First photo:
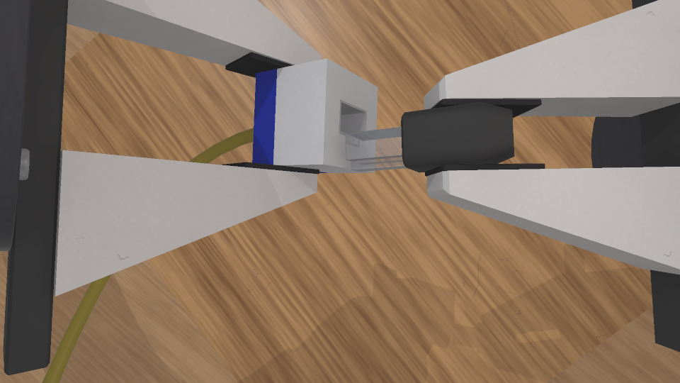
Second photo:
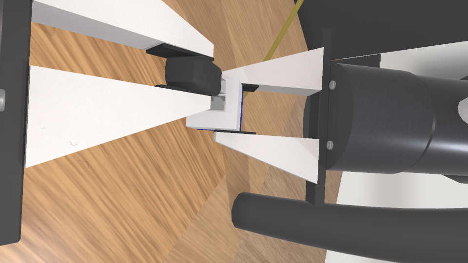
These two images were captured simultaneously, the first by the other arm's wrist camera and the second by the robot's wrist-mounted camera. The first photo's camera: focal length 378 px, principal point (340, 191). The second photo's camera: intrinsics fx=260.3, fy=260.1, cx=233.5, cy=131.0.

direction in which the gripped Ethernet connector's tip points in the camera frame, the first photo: [-0.91, 0.04, 0.42]
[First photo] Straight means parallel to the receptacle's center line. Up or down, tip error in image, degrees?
Down 2°
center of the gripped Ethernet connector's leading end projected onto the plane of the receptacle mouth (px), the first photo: (350, 150)
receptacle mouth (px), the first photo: (353, 121)
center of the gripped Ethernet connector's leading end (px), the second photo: (215, 87)
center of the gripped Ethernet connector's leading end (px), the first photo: (354, 149)
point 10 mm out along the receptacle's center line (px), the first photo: (387, 118)
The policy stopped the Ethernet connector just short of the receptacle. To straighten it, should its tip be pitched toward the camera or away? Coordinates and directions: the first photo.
Its tip should be pitched away from the camera.
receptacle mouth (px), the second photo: (212, 102)
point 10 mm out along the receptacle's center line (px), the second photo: (208, 98)
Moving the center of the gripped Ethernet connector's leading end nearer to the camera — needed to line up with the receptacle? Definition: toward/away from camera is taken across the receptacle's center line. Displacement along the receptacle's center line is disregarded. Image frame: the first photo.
no
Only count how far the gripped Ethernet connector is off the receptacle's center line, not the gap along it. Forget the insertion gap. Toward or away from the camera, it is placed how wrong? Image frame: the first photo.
Too much toward the camera
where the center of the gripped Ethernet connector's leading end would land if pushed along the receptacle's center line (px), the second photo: (215, 87)
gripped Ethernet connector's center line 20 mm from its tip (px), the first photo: (431, 142)
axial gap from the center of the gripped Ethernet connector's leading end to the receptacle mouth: 1.1 mm
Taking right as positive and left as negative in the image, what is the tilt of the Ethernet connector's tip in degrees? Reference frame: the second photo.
9°
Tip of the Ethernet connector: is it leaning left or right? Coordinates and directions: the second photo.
Right.
